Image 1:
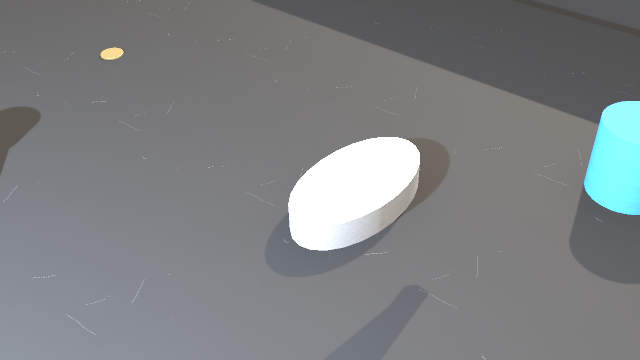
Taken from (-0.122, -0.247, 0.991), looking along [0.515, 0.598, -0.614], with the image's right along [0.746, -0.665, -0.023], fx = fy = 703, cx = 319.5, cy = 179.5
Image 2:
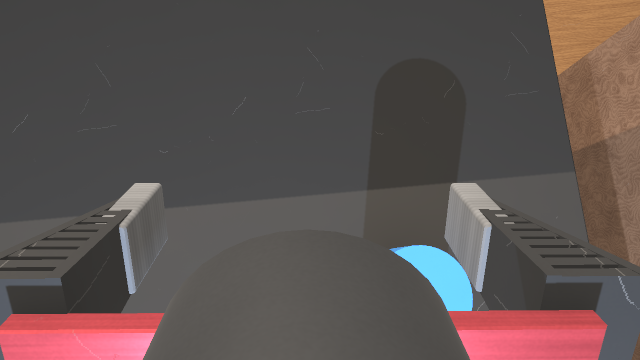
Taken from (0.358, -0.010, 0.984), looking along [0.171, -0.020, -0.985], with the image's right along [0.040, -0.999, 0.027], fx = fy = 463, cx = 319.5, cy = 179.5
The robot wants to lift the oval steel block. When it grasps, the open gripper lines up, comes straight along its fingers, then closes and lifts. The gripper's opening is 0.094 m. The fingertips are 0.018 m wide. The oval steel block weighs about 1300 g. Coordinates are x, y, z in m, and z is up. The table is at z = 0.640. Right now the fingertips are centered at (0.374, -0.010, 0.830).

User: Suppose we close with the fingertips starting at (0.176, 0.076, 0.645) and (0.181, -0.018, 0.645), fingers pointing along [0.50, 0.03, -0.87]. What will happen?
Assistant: A finger hits the oval steel block on the way in.
